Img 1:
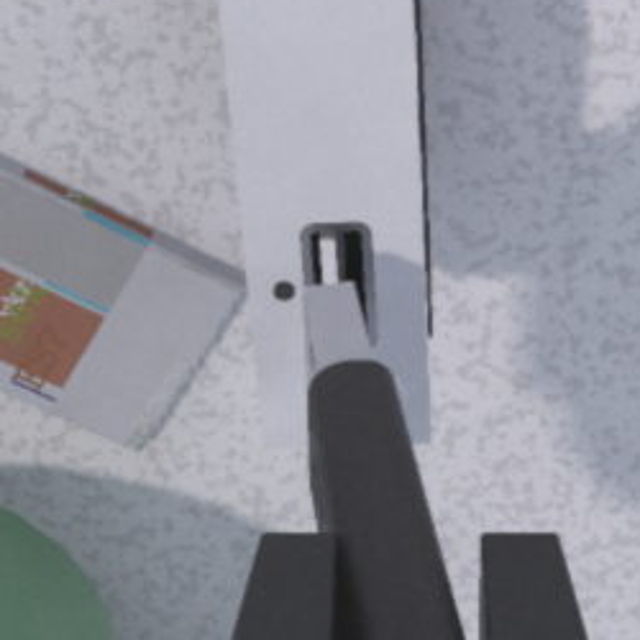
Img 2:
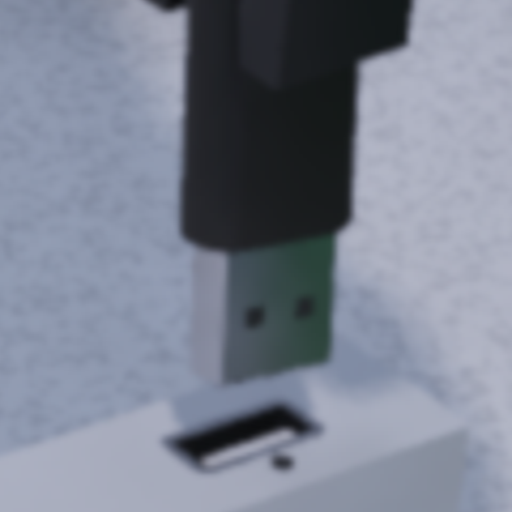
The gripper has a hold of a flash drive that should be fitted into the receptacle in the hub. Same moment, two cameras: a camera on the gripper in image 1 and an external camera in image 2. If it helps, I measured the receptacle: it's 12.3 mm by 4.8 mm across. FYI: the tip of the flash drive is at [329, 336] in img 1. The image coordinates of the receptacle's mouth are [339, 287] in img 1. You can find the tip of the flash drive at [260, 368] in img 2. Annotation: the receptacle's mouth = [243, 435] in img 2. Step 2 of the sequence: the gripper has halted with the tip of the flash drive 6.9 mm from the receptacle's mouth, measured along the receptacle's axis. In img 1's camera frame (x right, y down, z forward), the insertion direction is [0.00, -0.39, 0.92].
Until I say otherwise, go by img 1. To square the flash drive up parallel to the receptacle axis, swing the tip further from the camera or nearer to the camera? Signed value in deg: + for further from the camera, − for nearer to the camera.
3.5
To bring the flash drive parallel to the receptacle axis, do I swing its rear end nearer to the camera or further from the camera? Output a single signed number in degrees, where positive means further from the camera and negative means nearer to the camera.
-3.5
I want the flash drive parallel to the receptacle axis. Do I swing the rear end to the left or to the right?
left
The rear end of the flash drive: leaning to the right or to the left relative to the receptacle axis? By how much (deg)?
11.4° right
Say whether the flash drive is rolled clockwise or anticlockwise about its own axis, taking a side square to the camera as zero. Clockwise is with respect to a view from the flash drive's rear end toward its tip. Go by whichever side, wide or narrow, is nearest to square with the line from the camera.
clockwise
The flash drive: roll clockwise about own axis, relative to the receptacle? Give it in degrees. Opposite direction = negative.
2.3
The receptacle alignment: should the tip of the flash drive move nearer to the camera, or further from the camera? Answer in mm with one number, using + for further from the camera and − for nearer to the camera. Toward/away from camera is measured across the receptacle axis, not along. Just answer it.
-1
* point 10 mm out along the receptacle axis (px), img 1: [334, 352]
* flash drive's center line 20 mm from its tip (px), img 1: [367, 504]
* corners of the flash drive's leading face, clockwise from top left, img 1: [302, 285], [353, 279], [354, 385], [305, 391]
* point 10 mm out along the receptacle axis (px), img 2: [254, 334]
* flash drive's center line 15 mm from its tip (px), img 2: [267, 198]
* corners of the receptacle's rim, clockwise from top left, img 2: [169, 442], [281, 403], [316, 429], [204, 468]
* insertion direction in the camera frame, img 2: [-0.08, 0.88, 0.47]
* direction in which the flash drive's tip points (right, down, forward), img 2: [-0.03, 0.96, 0.28]
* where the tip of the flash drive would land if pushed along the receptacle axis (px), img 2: [252, 437]
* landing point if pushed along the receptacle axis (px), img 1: [332, 292]
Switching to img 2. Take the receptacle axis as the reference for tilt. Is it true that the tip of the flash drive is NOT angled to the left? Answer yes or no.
yes
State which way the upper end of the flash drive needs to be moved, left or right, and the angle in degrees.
Right, 3.6 degrees
